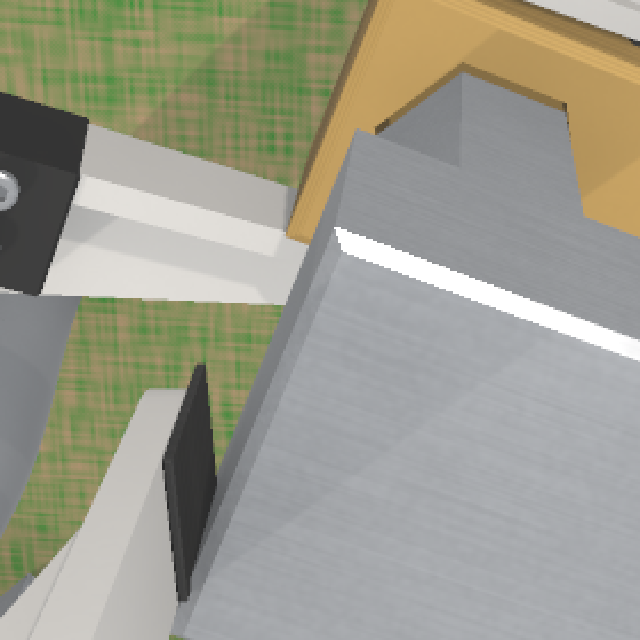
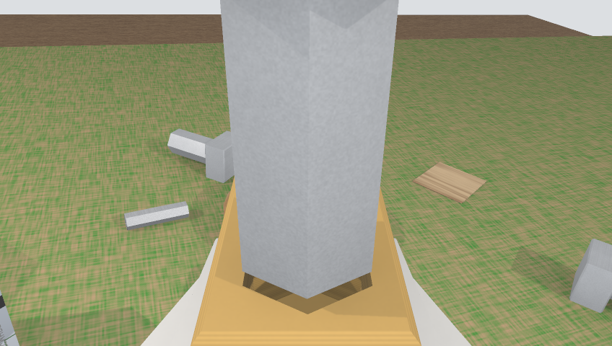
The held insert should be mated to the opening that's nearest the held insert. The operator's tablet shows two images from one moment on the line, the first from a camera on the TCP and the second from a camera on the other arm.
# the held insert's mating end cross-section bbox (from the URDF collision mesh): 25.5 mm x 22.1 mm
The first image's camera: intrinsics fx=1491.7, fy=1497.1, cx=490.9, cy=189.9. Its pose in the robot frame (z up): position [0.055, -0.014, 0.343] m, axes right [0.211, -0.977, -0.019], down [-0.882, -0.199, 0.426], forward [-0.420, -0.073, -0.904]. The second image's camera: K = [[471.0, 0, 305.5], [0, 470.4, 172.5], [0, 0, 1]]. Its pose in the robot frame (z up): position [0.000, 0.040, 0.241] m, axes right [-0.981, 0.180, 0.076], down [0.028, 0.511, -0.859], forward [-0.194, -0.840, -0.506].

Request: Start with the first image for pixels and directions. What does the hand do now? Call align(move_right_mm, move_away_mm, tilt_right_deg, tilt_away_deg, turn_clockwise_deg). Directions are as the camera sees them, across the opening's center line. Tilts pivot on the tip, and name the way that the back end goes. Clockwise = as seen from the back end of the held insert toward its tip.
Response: align(0.1, 0.1, 0, 0, 0)
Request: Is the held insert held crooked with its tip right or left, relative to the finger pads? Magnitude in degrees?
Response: 0°
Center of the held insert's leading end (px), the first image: [477, 176]
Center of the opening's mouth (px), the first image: [477, 167]
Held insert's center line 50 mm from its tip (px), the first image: [478, 389]
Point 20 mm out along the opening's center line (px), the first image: [478, 234]
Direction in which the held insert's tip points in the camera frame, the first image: [-0.01, -0.37, 0.93]
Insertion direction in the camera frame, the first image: [-0.02, -0.36, 0.93]
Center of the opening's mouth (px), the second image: [307, 260]
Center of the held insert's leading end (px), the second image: [306, 247]
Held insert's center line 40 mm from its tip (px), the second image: [308, 23]
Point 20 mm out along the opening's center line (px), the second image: [307, 167]
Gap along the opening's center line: 3.3 mm
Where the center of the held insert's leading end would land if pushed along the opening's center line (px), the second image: [306, 261]
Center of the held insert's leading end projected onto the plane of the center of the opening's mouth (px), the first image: [476, 166]
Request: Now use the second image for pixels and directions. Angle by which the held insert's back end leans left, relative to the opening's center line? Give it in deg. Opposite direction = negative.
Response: 0
